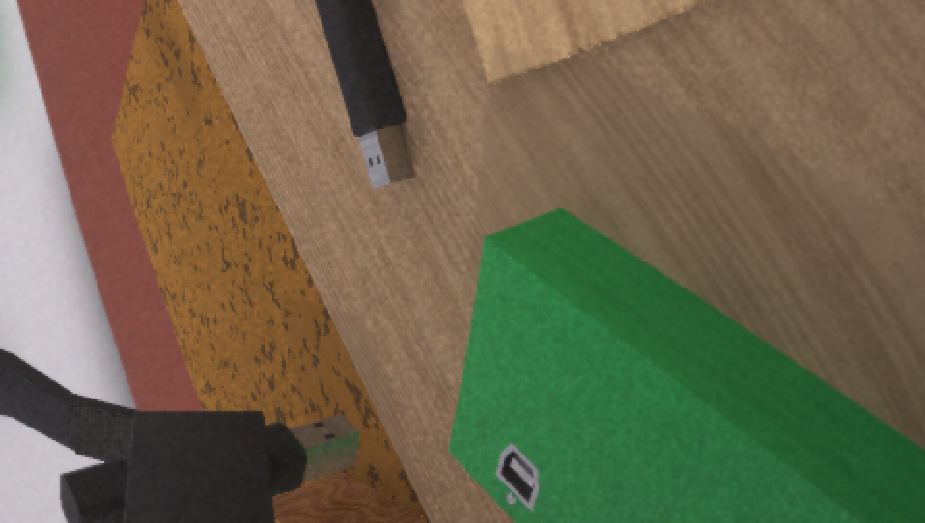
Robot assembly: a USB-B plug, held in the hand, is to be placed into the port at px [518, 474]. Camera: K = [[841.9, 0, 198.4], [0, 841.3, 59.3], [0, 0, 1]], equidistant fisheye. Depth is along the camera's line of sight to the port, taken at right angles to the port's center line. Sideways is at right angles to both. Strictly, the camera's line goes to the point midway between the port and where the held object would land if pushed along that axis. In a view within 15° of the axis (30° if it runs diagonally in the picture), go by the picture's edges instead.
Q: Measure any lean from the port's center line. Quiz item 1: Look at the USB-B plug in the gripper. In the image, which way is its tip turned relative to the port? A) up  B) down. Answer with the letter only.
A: B

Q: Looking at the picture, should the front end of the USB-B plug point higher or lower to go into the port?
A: higher

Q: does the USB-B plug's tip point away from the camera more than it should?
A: yes

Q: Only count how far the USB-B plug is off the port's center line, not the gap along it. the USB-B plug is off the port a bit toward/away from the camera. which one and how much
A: away, 12.8 mm
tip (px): [347, 437]
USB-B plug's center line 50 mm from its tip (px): [78, 507]
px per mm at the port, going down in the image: 5.4
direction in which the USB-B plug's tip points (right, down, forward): [0.90, -0.04, 0.43]
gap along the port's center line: 21.4 mm
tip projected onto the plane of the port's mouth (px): [444, 397]
